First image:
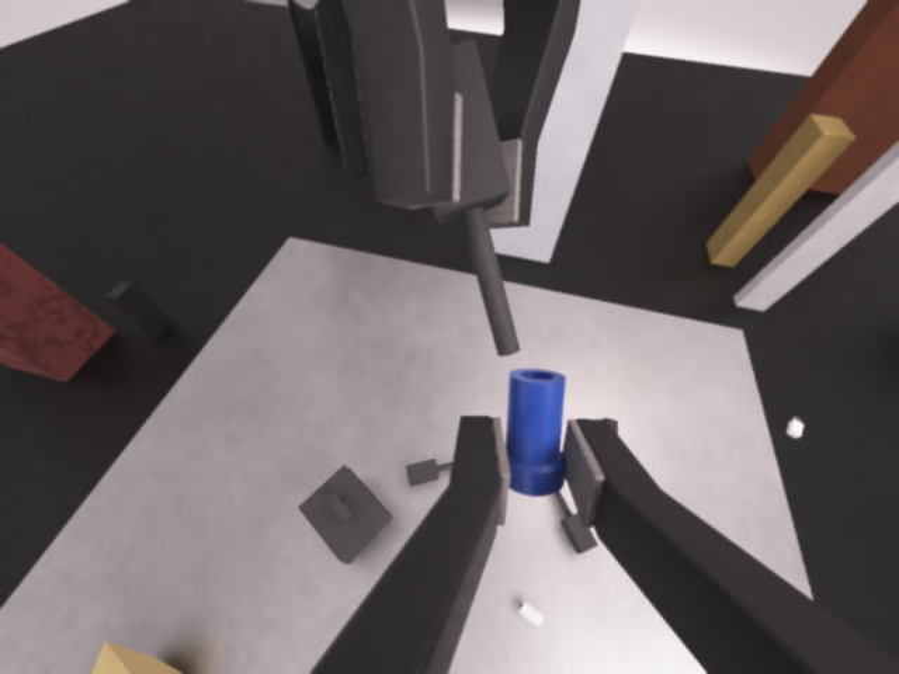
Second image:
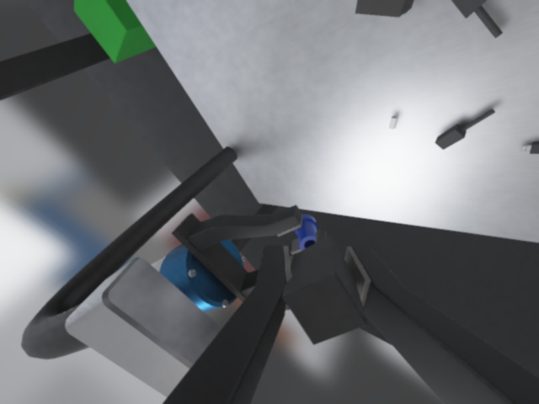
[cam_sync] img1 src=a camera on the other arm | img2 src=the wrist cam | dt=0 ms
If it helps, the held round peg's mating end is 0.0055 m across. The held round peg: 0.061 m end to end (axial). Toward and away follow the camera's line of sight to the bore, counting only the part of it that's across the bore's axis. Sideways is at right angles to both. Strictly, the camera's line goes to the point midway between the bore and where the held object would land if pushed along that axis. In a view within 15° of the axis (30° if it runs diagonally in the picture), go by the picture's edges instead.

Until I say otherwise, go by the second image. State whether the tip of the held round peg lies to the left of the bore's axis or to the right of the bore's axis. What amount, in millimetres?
7.3 mm right
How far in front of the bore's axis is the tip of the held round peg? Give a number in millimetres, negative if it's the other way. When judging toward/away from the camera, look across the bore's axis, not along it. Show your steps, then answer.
The second image: tip at (321, 234), bore at (310, 245)
The first image: tip at (508, 352), bore at (537, 375)
Let g be the gap along the axis, d the offset away from the second image's camera, and s the offset to the right in the second image
s ≈ 7.3 mm
In the second image it looks -4.1 mm out along the axis: 0.59 g + 0.81 d - 0.04 s = -4.1
In the first image it looks 4.9 mm out along the axis: 0.97 g + 0.25 s = 4.9
Solving: g = 3.2 mm, d = -7.0 mm
Answer: 7.0
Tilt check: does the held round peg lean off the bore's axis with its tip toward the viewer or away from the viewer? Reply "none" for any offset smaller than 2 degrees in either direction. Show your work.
Tip at (321, 234)
50 mm back along its center line: (323, 287)
If it were straight, that would be at (355, 320)
The difference has a component of 32.7 px toward the viewer
At about 2.34 px/mm, that's 32.7 / 2.34 = 14.0 mm
Its tail end leans asin(14.0 / 50) = 16° that way, so its tip points away from the viewer
Answer: away
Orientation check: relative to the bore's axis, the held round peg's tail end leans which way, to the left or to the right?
left
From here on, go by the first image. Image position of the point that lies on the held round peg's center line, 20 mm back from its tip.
(487, 269)
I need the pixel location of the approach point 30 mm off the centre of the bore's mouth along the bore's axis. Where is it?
(547, 230)
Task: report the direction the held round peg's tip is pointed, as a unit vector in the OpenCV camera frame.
[0.28, 0.94, 0.21]
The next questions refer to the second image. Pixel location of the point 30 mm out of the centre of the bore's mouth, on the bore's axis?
(322, 285)
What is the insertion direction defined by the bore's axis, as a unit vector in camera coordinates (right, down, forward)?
[-0.01, -0.40, 0.91]
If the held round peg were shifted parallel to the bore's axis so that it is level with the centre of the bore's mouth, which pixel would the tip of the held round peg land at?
(319, 231)
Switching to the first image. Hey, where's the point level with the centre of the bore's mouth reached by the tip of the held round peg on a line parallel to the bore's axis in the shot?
(508, 364)
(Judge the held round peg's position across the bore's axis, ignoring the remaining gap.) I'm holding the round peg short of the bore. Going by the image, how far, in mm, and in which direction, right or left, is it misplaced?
6.6 mm, left
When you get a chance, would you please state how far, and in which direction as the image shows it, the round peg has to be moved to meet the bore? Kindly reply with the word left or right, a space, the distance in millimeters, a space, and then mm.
right 6.6 mm
